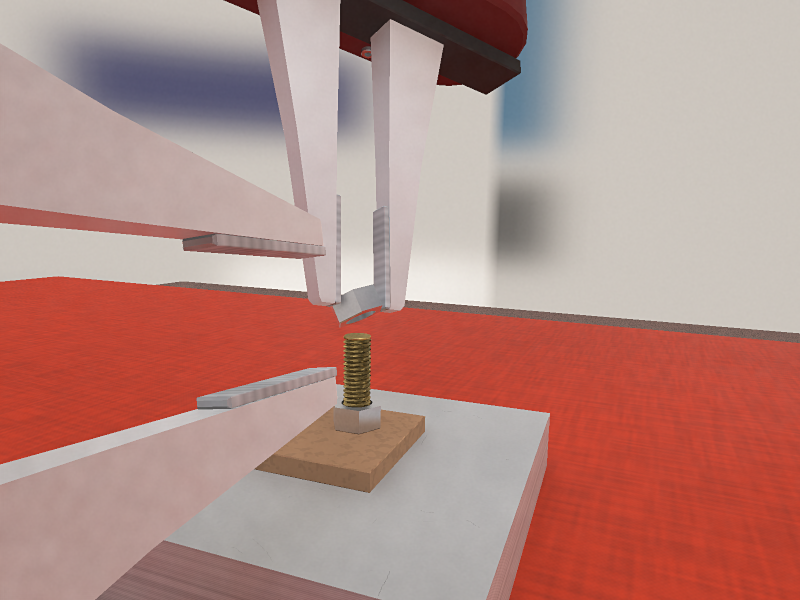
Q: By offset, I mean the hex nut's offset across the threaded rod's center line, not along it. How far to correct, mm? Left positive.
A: 0.9 mm
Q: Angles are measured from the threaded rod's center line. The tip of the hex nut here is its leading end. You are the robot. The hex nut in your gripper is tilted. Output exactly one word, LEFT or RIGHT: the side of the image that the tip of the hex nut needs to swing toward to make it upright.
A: LEFT
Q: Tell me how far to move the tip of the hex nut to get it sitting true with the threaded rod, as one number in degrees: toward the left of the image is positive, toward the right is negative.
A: 23°
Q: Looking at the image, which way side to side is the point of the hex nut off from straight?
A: Right
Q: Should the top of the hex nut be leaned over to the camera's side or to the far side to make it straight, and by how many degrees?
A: To the camera's side, 20 degrees.
